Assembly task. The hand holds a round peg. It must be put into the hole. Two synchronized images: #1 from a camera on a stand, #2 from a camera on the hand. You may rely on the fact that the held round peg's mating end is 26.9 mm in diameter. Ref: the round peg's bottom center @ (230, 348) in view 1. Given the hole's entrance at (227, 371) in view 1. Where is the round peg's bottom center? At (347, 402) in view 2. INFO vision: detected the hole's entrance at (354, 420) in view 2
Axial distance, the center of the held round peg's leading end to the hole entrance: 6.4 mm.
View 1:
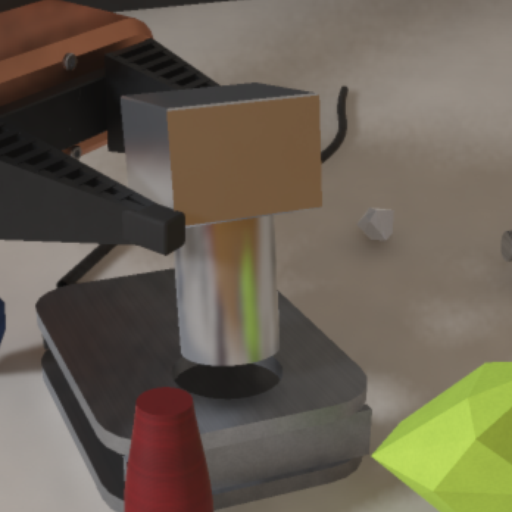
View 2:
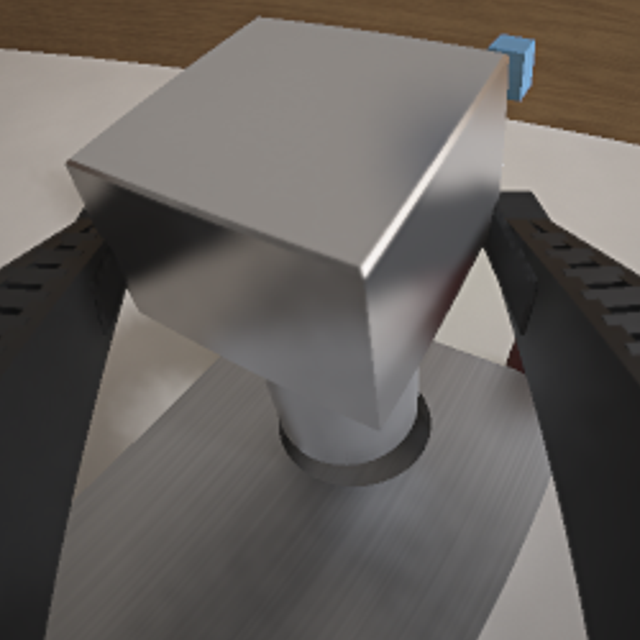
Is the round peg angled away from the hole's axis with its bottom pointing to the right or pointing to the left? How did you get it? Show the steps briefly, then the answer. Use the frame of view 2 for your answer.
Bottom at (347, 402)
50 mm back along its center line: (313, 212)
If it were straight, that would be at (343, 182)
The difference has a component of 29.2 px to the left
At about 7.47 px/mm, that's 29.2 / 7.47 = 3.9 mm
Its rear end leans asin(3.9 / 50) = 4° that way, so its bottom points to the right
=> right

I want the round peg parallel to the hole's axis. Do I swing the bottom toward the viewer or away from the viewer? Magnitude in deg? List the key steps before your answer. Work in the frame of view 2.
Bottom at (347, 402)
50 mm back along its center line: (313, 212)
If it were straight, that would be at (343, 182)
The difference has a component of 26.2 px toward the viewer
At about 4.16 px/mm, that's 26.2 / 4.16 = 6.3 mm
Its rear end leans asin(6.3 / 50) = 7° that way, so its bottom points away from the viewer
=> 7° toward

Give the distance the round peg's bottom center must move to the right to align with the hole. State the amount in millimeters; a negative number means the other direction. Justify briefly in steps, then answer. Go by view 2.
Bottom at (347, 402), hole at (354, 420)
Gap along the axis ≈ 6.4 mm
Pushed straight in, it lands at (348, 420)
Its miss has a component of 6.8 px to the left
Scale that way ≈ 5.0 px/mm
Offset = 6.8 / 5.0 = 1.4 mm
=> 1.4
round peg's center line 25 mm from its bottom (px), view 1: (225, 258)
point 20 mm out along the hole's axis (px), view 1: (226, 304)
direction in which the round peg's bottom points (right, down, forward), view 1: [0.06, 0.93, 0.35]
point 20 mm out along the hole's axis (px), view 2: (354, 357)
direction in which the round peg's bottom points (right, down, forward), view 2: [0.14, 0.77, 0.62]
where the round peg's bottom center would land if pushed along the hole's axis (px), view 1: (230, 369)

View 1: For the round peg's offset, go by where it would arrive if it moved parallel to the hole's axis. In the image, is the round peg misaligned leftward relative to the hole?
No

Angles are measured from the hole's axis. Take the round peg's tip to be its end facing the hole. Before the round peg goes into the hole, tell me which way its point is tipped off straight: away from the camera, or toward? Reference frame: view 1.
Toward

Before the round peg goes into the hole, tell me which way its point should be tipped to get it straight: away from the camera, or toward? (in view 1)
Away
